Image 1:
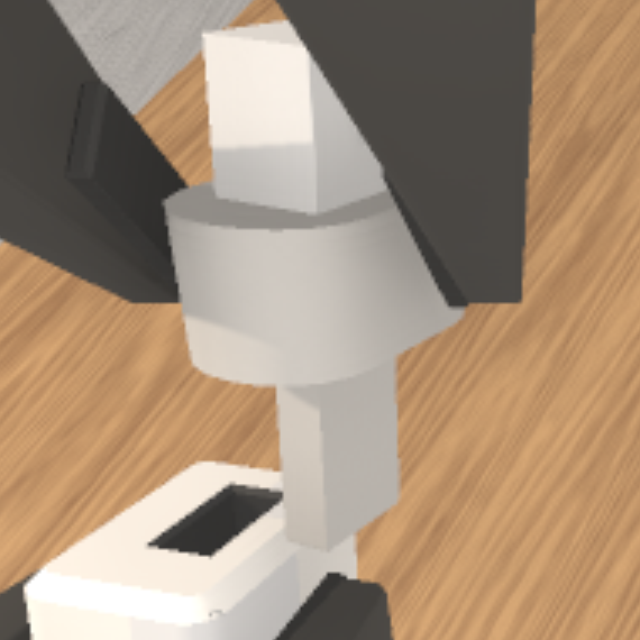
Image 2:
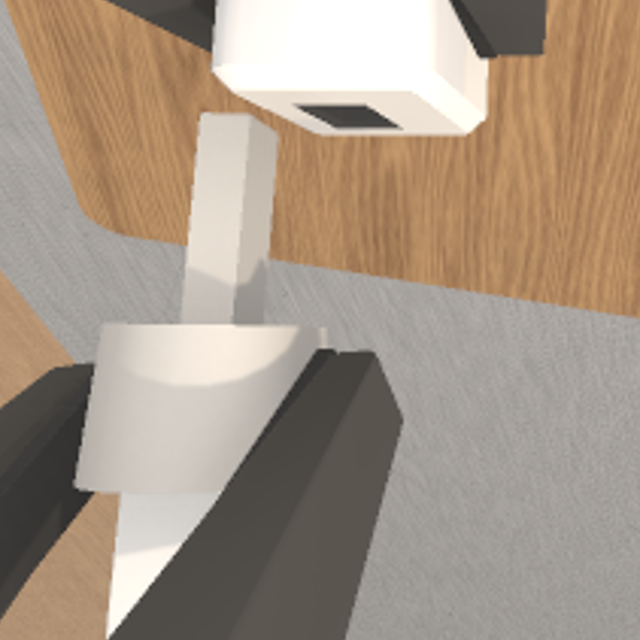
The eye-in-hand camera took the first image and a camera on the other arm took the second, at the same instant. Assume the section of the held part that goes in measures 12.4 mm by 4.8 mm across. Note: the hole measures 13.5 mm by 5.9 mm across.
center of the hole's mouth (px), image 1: [221, 518]
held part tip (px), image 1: [344, 522]
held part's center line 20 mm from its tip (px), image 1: [336, 338]
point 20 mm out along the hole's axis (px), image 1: [203, 333]
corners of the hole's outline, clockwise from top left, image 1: [154, 543], [232, 486], [282, 494], [209, 552]
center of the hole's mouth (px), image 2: [350, 117]
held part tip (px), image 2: [241, 123]
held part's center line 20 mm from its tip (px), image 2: [224, 317]
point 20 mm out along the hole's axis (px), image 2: [338, 315]
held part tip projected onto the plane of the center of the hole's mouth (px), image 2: [241, 121]
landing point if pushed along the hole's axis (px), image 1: [344, 523]

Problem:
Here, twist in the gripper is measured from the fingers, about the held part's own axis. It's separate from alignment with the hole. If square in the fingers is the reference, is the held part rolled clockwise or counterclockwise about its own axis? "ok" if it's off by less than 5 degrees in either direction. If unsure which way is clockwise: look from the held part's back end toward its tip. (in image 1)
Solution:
clockwise

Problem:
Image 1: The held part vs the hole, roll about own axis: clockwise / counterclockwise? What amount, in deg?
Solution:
7 degrees clockwise

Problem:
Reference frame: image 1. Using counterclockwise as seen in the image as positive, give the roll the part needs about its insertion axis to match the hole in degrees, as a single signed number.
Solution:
7

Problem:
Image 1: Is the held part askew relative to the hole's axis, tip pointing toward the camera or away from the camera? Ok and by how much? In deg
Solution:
0 degrees

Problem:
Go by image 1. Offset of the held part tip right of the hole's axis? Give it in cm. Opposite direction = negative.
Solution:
+1.18

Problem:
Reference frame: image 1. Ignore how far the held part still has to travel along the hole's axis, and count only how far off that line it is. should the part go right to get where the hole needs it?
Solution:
no

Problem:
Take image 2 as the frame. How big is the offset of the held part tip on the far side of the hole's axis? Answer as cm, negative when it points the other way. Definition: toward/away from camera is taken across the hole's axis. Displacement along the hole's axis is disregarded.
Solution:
+0.67

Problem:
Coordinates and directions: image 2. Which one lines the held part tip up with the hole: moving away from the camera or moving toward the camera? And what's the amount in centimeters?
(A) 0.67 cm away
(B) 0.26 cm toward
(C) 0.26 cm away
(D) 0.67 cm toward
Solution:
D
